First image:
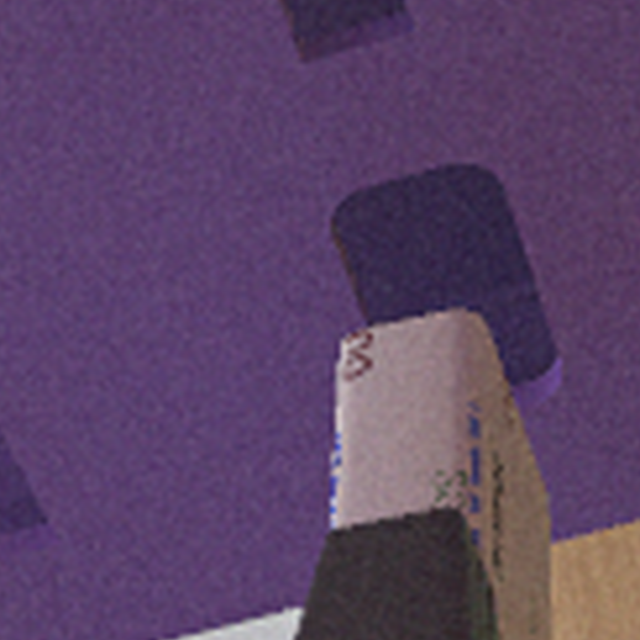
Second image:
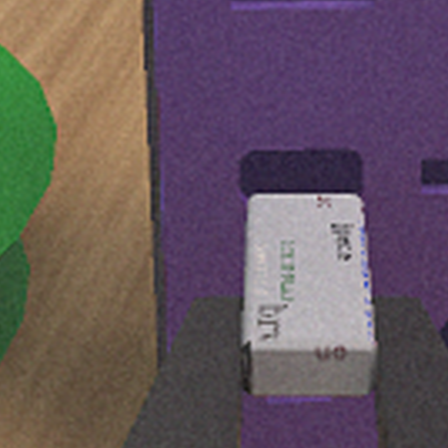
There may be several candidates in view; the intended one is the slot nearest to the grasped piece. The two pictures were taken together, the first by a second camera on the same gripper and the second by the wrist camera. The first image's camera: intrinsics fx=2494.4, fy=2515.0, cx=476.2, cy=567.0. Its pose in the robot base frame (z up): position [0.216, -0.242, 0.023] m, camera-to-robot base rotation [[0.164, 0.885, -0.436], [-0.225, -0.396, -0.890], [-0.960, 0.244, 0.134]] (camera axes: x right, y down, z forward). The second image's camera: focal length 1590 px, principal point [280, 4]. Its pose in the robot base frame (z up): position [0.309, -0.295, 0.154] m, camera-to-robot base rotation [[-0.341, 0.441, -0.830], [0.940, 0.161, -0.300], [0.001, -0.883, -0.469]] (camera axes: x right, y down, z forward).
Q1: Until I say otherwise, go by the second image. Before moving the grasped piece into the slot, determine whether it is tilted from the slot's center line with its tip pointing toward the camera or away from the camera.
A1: away
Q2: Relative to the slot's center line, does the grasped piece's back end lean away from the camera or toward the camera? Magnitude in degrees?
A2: toward, 5°
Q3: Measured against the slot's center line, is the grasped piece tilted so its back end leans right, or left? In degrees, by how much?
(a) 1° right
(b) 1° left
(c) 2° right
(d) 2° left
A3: d
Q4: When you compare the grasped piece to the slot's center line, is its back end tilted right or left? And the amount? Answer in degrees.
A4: left, 2°
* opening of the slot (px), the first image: [449, 301]
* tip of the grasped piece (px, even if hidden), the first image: [447, 419]
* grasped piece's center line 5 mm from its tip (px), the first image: [446, 491]
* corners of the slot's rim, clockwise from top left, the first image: [318, 200], [492, 152], [572, 395], [410, 438]
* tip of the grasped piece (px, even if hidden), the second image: [304, 216]
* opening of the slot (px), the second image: [301, 178]
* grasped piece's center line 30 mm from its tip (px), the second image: [308, 364]
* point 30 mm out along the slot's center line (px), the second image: [313, 331]
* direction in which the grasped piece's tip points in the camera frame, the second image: [0.00, -0.40, 0.92]
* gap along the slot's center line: 9.2 mm
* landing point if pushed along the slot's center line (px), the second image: [301, 174]
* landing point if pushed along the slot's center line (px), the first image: [437, 304]
